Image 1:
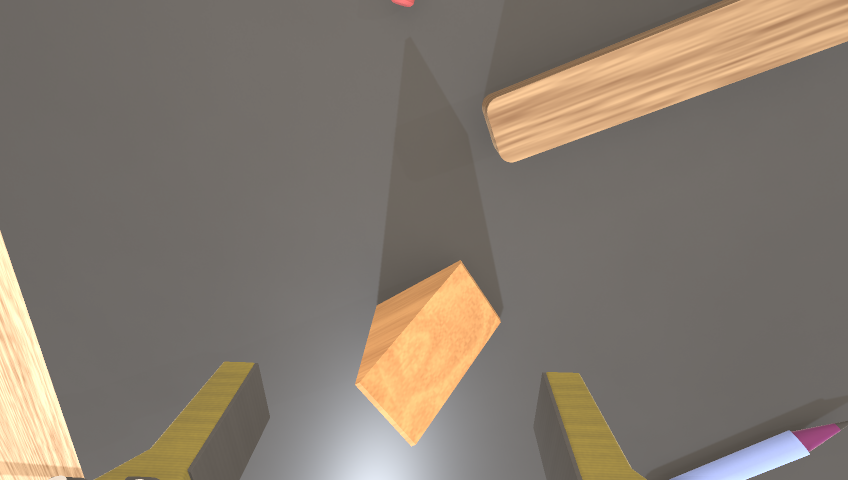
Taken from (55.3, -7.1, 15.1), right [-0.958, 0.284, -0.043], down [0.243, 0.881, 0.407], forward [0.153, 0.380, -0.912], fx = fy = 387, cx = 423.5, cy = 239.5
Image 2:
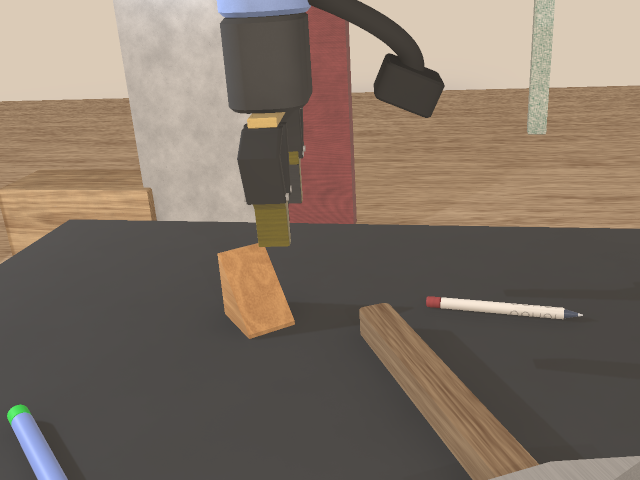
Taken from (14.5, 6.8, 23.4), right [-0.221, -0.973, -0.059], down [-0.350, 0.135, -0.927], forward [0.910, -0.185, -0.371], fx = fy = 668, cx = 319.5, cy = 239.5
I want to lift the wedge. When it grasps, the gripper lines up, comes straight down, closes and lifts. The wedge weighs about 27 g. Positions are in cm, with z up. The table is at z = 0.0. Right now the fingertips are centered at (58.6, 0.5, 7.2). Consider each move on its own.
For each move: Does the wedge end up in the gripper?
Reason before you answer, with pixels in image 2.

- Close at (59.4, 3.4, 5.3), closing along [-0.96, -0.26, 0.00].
Open fingertips: (224, 232) and (264, 265)
Their height above the table: 5.3 cm
Way in: clear.
Between the pads: nothing. They close 0.3 cm short of it.
Answer: No.

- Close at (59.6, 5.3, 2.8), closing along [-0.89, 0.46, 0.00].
Open fingertips: (199, 305) and (238, 261)
Their height above the table: 2.8 cm
Way in: clear.
The fingers overlap it by 2.2 cm from their tips.
They meet a corner or a slope.
That's too steep for friction to hold.
Answer: No.
